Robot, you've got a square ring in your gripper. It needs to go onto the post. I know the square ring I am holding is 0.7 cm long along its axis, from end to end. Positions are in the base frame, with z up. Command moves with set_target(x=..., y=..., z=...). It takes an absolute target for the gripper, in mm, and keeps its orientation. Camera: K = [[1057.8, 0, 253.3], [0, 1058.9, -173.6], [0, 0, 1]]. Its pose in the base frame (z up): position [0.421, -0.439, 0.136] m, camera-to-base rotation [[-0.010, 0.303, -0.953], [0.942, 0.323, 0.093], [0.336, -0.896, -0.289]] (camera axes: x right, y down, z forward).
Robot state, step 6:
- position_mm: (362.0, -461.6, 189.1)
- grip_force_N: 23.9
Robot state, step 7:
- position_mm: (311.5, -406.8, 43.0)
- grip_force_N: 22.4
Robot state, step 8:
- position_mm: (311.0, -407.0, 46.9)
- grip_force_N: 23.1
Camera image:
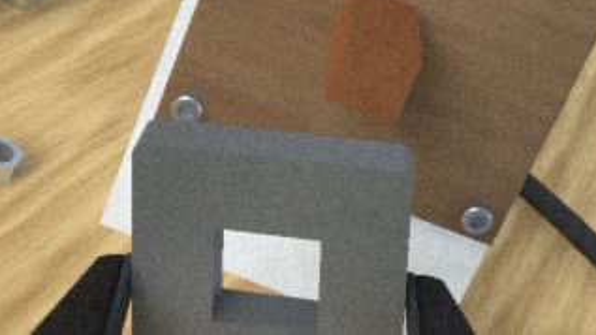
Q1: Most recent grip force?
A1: 23.1 N
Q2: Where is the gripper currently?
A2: (311.0, -407.0, 46.9)
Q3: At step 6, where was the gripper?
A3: (362.0, -461.6, 189.1)
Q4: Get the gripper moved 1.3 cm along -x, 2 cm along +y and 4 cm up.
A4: set_target(x=298.0, y=-387.0, z=86.9)
